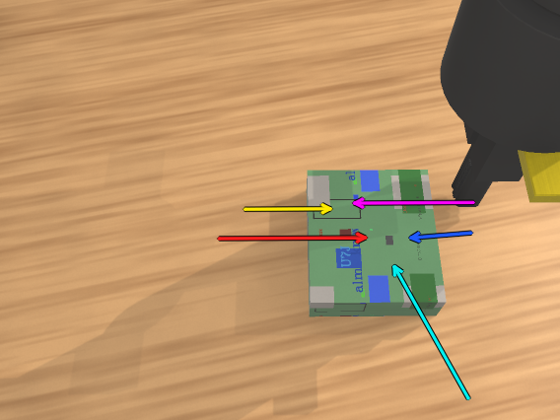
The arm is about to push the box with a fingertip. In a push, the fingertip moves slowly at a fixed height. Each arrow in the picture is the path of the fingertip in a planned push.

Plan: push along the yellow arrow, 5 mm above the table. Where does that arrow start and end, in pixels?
From [244, 209] to [330, 208]

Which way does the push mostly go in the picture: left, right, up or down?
right

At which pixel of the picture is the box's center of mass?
[370, 241]

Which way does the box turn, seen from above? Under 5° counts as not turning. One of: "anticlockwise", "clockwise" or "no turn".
clockwise
